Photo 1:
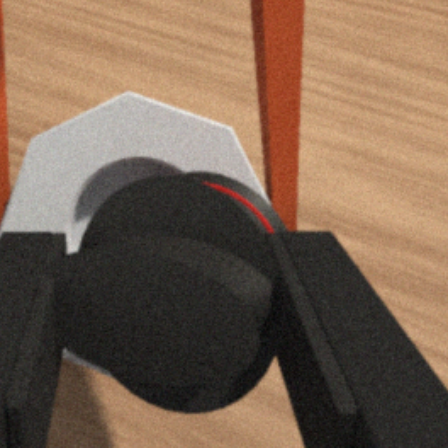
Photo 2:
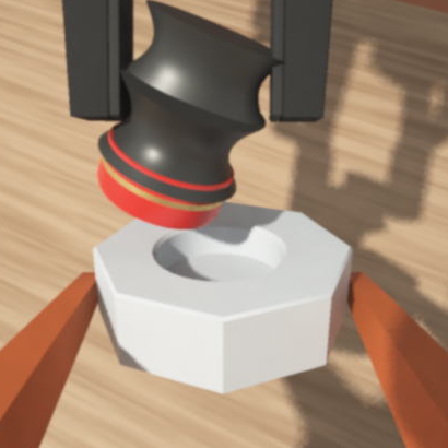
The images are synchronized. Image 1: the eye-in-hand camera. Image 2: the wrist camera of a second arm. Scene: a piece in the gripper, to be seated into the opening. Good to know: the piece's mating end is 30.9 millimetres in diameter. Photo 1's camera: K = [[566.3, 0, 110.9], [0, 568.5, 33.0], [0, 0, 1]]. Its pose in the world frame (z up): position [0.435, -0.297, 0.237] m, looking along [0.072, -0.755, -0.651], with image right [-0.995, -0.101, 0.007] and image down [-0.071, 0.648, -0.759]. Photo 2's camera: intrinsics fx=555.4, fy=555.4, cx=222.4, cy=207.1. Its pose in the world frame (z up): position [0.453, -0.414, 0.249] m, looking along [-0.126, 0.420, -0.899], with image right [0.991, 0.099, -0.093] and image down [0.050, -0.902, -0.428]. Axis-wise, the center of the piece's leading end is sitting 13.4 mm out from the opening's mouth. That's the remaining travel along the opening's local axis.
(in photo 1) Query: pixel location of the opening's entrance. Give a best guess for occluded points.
(140, 232)
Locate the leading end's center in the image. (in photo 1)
(216, 259)
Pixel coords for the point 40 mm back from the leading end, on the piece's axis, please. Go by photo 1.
(138, 310)
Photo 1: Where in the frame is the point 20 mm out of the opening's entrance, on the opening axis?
(138, 257)
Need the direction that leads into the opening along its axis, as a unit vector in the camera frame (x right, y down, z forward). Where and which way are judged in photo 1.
[0.06, 0.11, 0.99]
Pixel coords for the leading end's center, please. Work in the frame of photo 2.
(157, 194)
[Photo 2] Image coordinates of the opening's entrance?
(219, 248)
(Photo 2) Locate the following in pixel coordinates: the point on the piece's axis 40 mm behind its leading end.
(216, 38)
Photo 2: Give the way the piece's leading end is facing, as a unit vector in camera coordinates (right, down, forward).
[-0.37, 0.82, 0.43]
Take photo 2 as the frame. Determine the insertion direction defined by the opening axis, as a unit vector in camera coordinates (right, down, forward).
[0.00, 0.93, 0.37]
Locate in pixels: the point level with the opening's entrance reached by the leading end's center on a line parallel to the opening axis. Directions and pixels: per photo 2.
(159, 244)
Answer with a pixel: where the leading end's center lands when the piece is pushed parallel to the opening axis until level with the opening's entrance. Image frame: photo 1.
(209, 242)
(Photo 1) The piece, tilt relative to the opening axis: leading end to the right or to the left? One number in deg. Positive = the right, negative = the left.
22
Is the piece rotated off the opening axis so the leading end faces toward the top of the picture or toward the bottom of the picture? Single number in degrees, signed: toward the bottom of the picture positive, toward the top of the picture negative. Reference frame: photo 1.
5
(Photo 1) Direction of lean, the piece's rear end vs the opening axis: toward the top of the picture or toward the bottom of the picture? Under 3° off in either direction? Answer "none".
Up
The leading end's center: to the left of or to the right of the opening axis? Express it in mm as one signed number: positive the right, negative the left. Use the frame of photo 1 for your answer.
15.4
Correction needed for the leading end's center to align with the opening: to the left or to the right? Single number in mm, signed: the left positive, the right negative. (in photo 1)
15.4
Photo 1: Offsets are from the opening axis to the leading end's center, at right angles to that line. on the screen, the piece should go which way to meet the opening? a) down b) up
b
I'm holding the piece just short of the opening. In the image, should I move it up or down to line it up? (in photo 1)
up
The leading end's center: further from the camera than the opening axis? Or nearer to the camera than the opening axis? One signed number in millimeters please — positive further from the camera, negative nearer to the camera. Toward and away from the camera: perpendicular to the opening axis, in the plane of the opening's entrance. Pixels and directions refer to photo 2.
3.6
